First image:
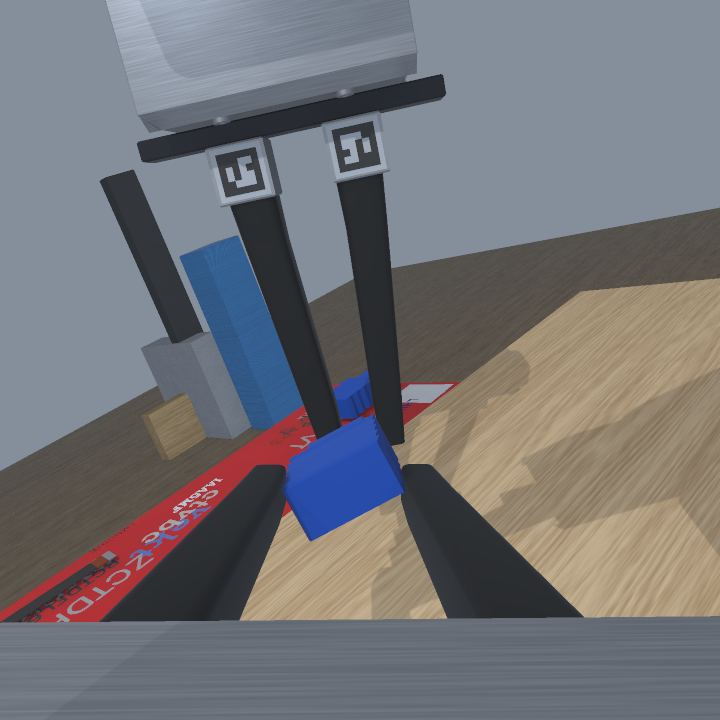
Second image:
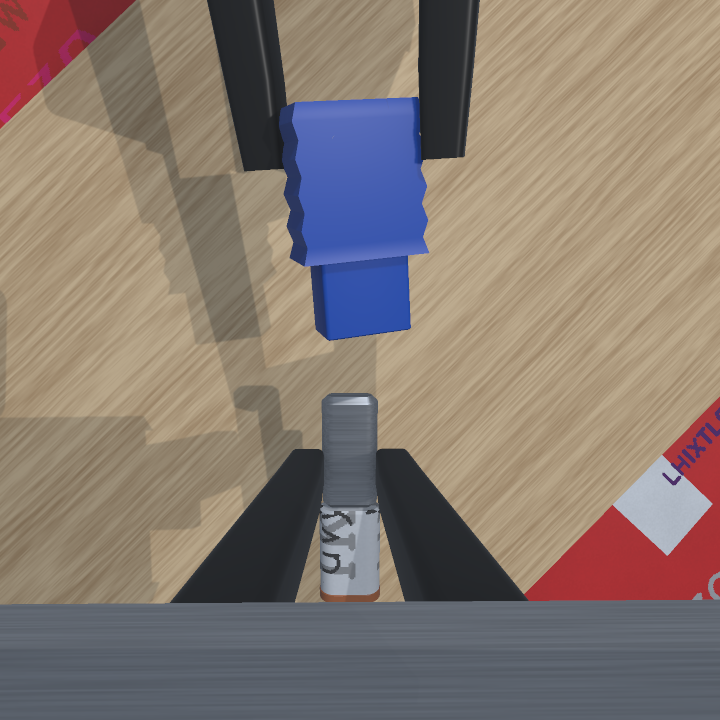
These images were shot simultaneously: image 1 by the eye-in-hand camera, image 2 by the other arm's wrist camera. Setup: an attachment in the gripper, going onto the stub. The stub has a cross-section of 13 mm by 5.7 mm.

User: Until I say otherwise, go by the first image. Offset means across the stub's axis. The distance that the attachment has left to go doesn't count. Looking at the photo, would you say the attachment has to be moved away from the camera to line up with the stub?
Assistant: Yes

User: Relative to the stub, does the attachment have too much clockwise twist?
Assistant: No.

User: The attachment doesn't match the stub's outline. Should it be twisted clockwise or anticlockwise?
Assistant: clockwise

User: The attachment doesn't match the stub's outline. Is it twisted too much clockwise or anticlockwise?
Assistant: anticlockwise

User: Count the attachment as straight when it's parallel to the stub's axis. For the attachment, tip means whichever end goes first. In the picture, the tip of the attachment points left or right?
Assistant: left

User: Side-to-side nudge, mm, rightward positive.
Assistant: 6.8 mm

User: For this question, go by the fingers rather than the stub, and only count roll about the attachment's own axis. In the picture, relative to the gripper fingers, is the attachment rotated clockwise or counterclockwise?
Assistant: It's rotated counterclockwise.

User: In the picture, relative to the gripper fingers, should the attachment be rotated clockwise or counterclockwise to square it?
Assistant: It should be rotated clockwise.

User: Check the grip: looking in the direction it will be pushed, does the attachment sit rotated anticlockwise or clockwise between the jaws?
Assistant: It sits rotated anticlockwise between the jaws.

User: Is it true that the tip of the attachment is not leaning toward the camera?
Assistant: Yes

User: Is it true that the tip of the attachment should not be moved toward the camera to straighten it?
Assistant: No
